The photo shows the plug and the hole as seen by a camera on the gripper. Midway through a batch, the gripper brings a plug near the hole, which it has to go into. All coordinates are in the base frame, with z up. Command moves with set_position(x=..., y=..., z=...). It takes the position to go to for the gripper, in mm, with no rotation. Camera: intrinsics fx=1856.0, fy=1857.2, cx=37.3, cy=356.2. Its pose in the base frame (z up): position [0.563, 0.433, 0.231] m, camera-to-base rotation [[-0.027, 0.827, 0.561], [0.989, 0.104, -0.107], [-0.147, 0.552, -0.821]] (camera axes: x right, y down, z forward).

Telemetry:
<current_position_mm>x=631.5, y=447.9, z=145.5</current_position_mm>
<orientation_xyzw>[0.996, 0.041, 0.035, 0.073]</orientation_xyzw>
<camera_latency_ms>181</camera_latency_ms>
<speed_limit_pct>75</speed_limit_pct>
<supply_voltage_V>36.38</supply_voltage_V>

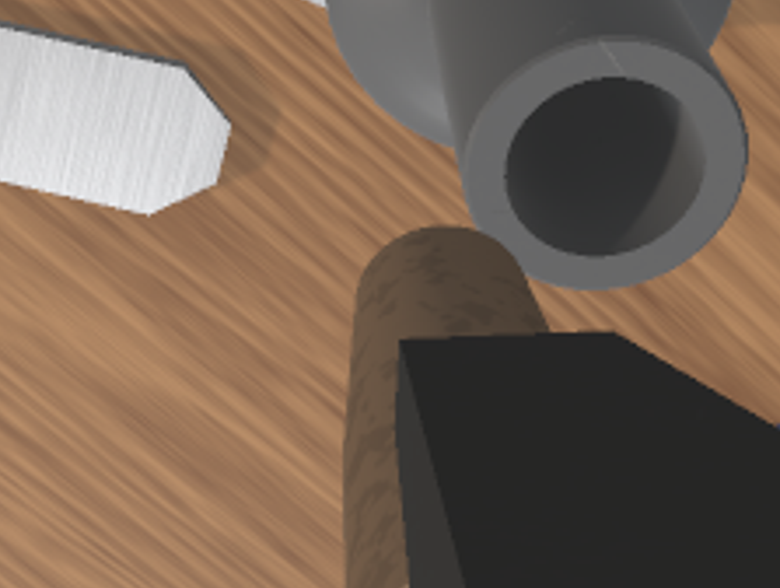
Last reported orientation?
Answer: [0.996, 0.041, 0.035, 0.073]
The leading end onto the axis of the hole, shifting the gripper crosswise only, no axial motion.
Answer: set_position(x=629.7, y=462.6, z=144.9)
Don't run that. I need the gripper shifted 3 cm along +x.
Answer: set_position(x=661.5, y=447.9, z=145.5)
